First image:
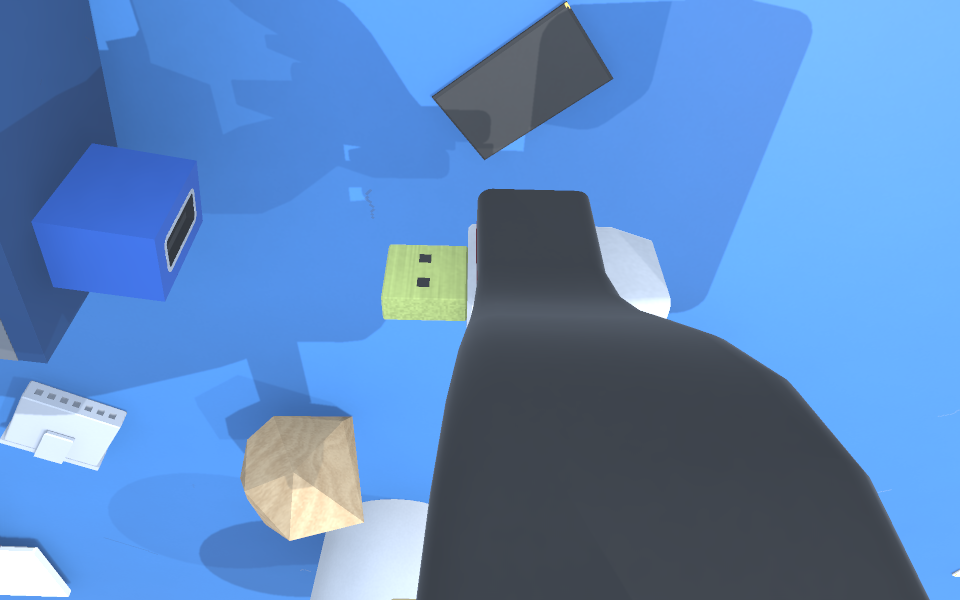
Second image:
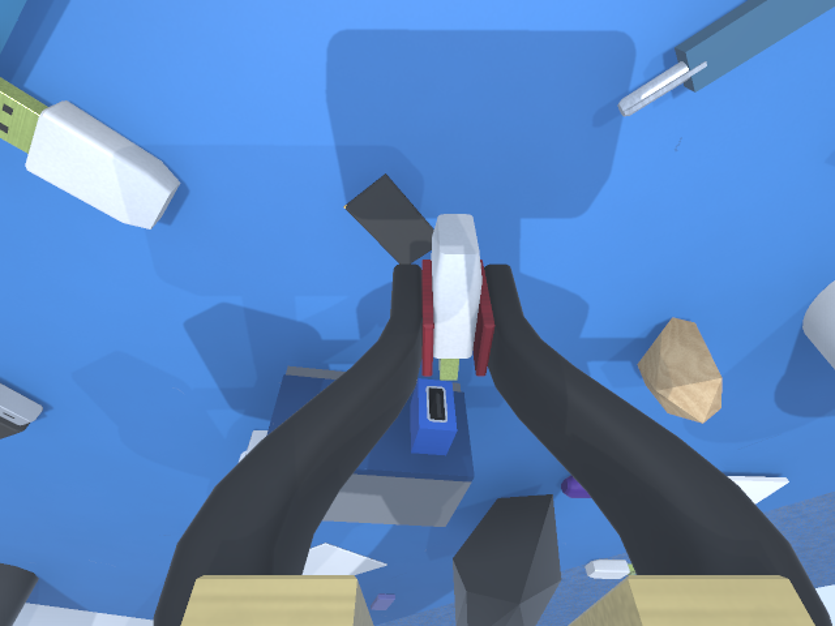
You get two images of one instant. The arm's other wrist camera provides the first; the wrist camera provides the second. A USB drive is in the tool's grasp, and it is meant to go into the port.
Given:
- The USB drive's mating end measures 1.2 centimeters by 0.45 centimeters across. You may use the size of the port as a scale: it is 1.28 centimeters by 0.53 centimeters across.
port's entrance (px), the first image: (181, 229)
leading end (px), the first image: (386, 280)
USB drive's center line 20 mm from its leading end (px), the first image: (521, 283)
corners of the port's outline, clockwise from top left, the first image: (192, 191), (194, 217), (170, 268), (165, 242)
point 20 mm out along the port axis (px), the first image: (312, 248)
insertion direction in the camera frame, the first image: [-0.98, -0.14, -0.16]
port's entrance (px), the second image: (436, 403)
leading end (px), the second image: (447, 362)
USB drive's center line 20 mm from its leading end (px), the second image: (451, 306)
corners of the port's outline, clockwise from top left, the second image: (428, 387), (443, 388), (445, 420), (429, 419)
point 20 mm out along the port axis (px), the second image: (450, 365)
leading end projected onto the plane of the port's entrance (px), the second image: (424, 428)
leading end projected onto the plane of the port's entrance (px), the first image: (156, 247)
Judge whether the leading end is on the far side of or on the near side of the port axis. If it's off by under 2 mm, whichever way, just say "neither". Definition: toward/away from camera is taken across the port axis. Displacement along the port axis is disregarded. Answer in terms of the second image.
near side
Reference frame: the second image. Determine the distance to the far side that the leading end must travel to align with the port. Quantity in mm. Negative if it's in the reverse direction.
11
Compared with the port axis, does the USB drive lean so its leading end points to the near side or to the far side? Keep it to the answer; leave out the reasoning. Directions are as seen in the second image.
far side
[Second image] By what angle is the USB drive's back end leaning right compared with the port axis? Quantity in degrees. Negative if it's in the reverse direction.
-9.6
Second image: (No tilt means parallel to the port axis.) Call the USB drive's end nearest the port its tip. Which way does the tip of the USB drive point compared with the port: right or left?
Right
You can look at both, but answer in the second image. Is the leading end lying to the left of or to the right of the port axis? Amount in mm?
1 mm left
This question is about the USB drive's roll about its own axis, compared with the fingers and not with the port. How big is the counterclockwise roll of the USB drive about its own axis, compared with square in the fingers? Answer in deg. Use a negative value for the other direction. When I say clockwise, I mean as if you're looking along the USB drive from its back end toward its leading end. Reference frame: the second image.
0.0
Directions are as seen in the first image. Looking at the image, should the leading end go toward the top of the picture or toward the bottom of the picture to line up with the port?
up
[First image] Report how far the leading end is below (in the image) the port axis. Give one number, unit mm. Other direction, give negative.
3
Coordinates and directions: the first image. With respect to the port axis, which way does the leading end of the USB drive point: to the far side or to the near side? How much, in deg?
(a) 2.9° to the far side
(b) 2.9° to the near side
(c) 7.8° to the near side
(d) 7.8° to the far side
d
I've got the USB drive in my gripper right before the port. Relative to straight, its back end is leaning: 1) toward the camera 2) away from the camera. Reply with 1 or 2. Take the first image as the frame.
1
